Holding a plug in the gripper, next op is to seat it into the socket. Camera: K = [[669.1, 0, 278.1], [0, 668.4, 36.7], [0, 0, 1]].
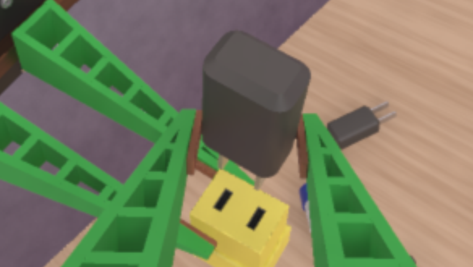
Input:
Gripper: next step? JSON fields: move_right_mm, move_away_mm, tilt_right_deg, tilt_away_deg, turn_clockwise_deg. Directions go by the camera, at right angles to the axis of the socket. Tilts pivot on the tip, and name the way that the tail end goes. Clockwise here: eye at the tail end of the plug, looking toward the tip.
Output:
{"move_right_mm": -0.8, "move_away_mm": -1.7, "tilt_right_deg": -3, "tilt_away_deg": 2, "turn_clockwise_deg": 0}
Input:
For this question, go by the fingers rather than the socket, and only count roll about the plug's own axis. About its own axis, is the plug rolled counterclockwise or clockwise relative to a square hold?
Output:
Clockwise
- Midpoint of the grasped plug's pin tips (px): x=243, y=171
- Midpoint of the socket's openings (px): x=239, y=209
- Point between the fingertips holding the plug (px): x=249, y=118
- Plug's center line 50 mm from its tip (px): x=255, y=83
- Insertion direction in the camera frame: [-0.05, 0.61, 0.79]
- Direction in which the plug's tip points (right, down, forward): [-0.10, 0.59, 0.80]
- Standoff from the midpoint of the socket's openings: 24 mm
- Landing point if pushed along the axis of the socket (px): x=242, y=204
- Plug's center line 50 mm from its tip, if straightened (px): x=245, y=78
